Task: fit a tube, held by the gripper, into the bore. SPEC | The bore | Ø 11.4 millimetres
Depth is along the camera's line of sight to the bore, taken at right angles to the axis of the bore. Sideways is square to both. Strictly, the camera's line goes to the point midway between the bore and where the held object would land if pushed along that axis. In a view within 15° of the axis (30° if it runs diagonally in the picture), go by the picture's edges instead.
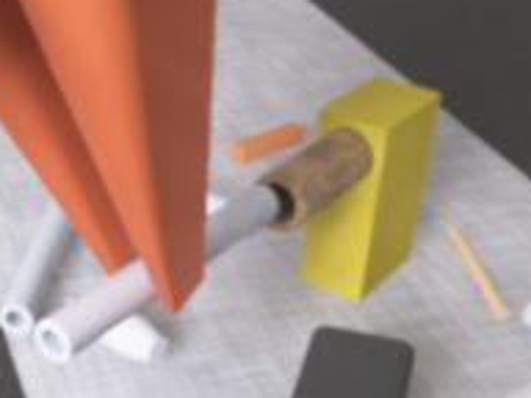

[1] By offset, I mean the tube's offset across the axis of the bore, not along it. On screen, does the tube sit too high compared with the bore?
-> Yes
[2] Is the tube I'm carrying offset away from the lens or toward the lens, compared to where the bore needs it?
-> It's offset toward the lens.
